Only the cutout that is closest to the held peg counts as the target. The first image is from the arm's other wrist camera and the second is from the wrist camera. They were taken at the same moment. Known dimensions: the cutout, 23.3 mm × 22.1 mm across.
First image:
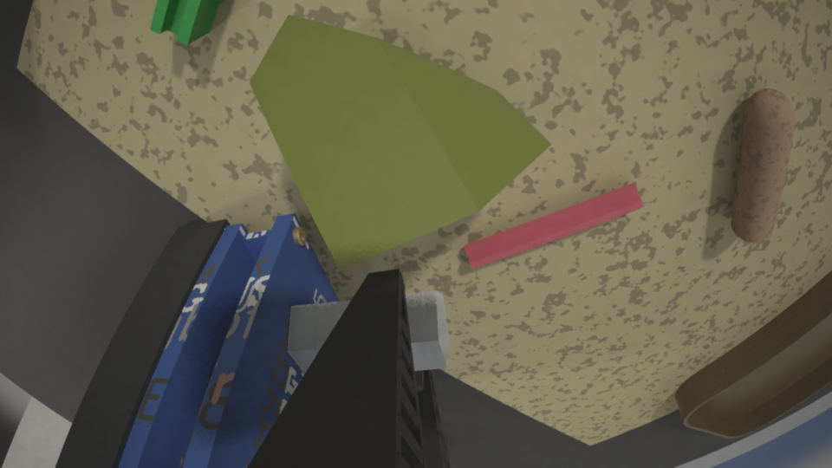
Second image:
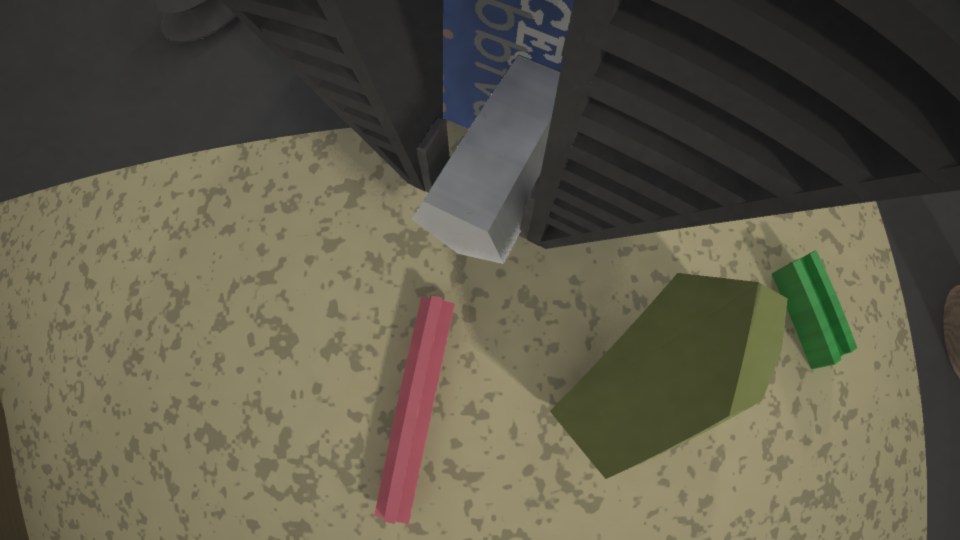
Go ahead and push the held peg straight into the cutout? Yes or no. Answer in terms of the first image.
Yes. It's lined up and straight, so guide it straight in.
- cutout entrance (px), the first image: (303, 338)
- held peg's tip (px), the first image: (303, 338)
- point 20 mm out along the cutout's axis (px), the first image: (363, 334)
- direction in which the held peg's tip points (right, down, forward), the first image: [-0.98, 0.14, 0.15]
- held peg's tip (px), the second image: (540, 91)
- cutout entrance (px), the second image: (540, 91)
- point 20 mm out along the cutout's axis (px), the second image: (506, 149)
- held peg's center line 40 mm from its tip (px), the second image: (465, 219)
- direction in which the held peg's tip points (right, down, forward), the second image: [0.45, -0.85, 0.27]
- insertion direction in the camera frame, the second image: [0.45, -0.85, 0.27]
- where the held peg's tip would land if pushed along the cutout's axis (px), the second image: (540, 91)
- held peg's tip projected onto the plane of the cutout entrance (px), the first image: (303, 338)
